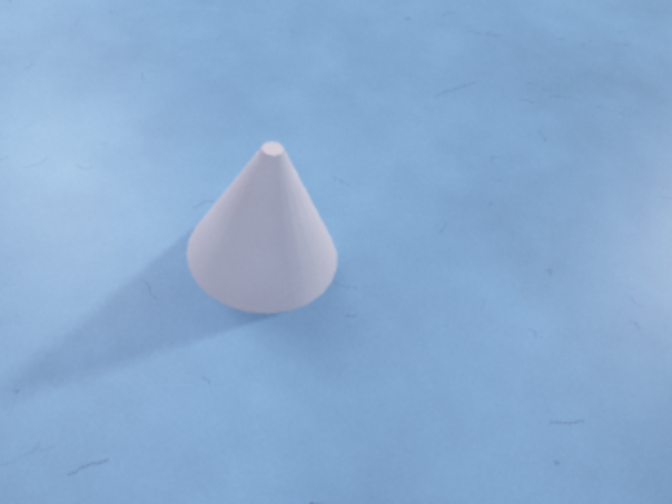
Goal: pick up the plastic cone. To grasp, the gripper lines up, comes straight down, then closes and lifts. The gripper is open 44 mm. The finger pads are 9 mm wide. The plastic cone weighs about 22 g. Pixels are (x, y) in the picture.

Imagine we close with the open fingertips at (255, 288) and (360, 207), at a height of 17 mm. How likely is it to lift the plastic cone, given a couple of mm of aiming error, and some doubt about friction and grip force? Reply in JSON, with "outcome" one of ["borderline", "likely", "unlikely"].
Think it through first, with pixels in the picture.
Way in: clear.
The fingers overlap it by 3 mm from their tips.
They meet a corner or a slope.
That's too steep for friction to hold.
Answer: {"outcome": "unlikely"}
